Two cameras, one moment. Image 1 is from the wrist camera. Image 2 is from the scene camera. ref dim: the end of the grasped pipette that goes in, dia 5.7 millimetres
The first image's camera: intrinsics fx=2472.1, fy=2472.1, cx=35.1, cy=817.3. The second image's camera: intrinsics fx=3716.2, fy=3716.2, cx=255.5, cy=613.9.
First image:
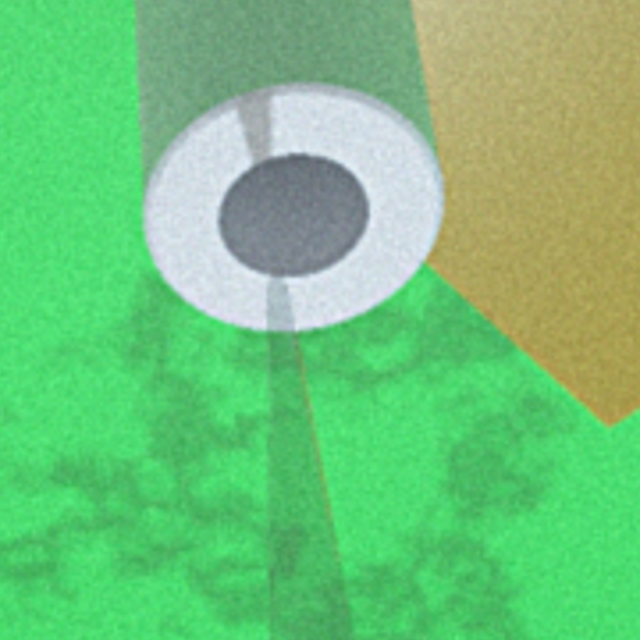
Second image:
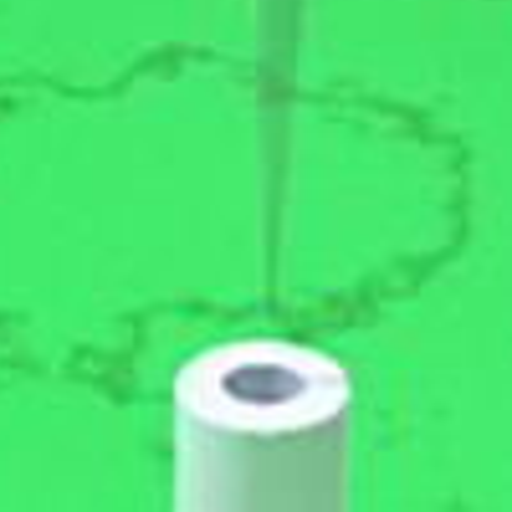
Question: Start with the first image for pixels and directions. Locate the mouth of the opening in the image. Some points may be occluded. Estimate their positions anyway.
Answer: (293, 217)

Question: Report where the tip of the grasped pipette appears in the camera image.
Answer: (276, 285)

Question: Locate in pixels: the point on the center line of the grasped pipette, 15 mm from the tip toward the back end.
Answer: (294, 467)

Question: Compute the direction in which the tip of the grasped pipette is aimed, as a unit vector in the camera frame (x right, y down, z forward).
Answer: [0.00, -0.77, 0.64]

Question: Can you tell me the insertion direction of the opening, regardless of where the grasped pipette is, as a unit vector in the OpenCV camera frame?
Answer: [0.00, -0.77, 0.64]

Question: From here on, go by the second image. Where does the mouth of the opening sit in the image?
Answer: (263, 384)

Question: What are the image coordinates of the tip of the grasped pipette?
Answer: (268, 323)

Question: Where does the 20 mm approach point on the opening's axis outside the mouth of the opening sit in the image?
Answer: (268, 203)

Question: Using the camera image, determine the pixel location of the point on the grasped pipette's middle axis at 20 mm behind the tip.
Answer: (273, 139)

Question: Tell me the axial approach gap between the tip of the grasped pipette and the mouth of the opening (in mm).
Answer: 6.2

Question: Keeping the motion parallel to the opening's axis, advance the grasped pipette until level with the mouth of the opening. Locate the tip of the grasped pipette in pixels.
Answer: (266, 377)

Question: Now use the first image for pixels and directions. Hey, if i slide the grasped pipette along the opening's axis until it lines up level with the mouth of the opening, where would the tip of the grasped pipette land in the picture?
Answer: (270, 217)

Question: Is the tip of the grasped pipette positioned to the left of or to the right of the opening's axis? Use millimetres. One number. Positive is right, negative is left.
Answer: -1.3
